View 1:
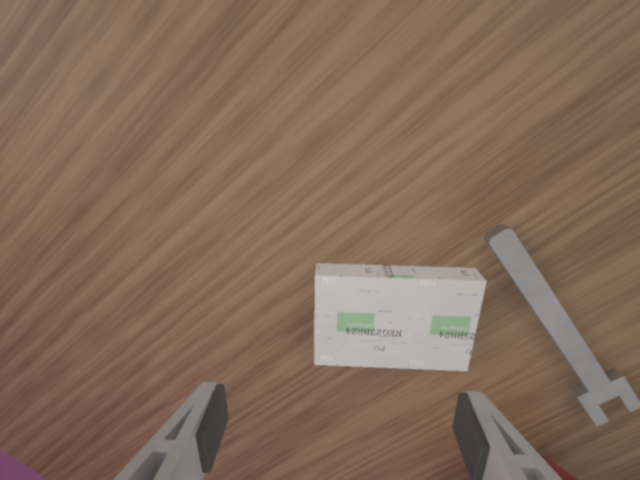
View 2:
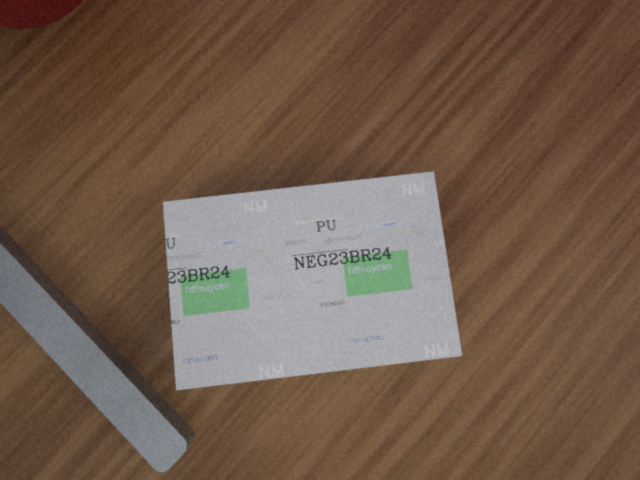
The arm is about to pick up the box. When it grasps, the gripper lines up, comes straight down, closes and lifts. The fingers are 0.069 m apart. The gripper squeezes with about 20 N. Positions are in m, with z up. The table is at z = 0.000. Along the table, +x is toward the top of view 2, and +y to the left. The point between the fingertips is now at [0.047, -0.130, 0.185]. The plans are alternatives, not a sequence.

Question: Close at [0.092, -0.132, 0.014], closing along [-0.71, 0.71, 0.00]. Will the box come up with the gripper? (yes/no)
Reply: no

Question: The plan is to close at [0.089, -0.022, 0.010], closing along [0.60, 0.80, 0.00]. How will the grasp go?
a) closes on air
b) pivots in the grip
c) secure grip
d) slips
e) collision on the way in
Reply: d
